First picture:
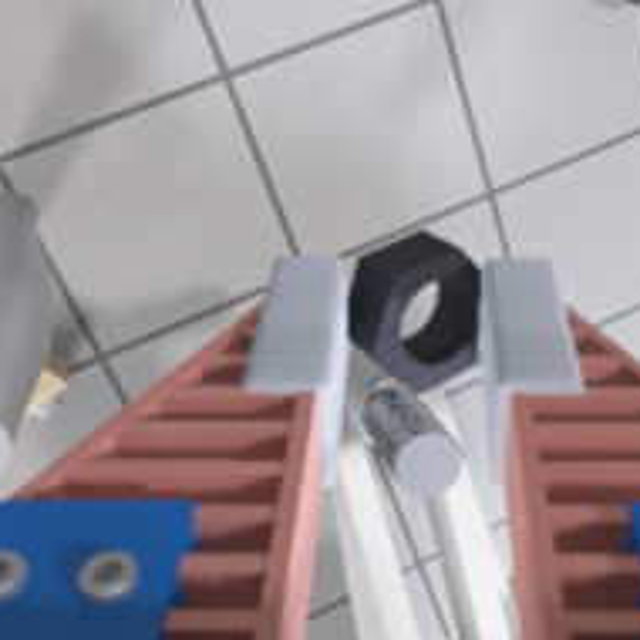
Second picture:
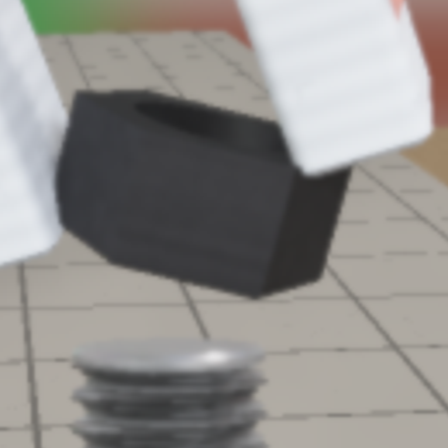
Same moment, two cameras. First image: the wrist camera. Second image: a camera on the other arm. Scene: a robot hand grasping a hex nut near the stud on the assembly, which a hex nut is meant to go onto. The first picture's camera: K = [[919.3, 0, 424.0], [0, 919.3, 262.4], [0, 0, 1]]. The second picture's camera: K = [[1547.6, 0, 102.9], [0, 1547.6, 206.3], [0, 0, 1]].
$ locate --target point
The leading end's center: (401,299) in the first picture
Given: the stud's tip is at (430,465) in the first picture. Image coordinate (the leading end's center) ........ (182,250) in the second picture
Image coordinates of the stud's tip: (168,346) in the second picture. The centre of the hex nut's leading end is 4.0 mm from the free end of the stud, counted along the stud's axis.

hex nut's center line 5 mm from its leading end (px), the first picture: (423,312)
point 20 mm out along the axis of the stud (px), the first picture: (481,531)
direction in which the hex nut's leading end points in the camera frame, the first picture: [-0.55, -0.29, 0.78]
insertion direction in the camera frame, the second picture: [0.01, 1.00, 0.00]
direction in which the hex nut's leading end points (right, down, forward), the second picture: [-0.23, 0.95, 0.23]
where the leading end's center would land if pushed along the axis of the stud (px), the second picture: (183,312)
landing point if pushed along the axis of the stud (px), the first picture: (393,293)

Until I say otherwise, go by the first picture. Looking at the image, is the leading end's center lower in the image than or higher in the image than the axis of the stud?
higher

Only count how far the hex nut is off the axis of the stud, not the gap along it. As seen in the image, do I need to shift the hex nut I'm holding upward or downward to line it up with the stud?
downward

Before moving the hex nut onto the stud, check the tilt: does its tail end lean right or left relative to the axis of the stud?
right

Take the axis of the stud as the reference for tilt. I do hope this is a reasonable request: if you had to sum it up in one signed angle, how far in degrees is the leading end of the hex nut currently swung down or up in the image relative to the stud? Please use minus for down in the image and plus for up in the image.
+9°

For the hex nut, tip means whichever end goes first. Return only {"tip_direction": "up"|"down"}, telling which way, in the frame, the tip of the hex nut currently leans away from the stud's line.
{"tip_direction": "up"}

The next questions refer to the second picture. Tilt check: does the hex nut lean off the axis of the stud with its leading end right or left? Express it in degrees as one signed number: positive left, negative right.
15

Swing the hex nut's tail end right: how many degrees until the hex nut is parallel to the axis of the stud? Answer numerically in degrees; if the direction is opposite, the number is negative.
-15
